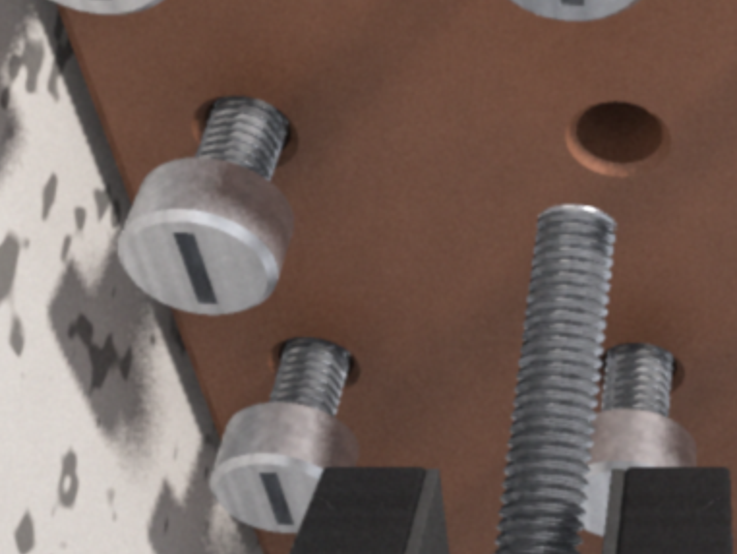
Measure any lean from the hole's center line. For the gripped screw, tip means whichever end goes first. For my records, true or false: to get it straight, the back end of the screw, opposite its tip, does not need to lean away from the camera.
True
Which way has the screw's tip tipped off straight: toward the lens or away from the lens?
Toward the lens, by 19°.
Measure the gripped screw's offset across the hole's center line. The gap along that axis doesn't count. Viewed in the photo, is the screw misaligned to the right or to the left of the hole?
Left
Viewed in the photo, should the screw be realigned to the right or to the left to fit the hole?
Right
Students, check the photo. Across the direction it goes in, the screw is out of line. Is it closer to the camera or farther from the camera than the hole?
Farther
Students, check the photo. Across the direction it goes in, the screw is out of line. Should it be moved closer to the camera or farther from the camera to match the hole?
Closer
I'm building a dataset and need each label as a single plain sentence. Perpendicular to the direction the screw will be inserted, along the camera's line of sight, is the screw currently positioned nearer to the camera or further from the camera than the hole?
It is positioned further from the camera.
